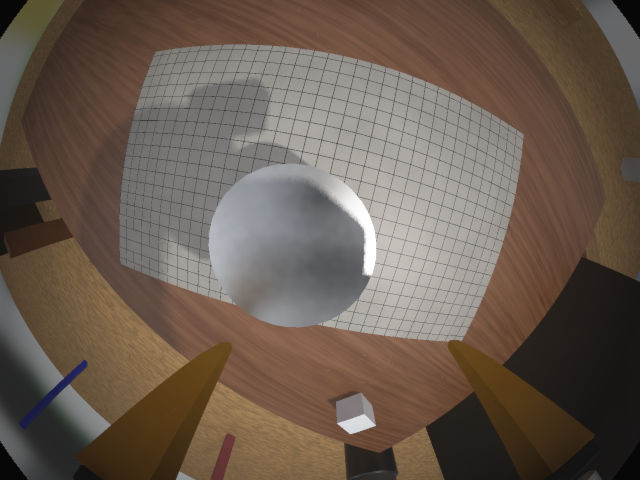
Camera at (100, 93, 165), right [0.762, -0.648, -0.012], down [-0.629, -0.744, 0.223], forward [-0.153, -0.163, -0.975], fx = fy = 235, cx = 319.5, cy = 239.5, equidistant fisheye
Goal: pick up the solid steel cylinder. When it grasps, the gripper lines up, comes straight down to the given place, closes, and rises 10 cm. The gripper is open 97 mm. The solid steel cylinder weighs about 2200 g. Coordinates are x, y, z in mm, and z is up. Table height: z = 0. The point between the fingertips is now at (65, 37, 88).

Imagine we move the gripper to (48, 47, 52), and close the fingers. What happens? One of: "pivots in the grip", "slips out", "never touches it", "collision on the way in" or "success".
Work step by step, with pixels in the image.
Open fingertips: (223, 309) and (390, 314)
Their height above the table: 52 mm
Way in: clear.
Between the pads: nothing. They close 9 mm to the side of it.
Answer: never touches it
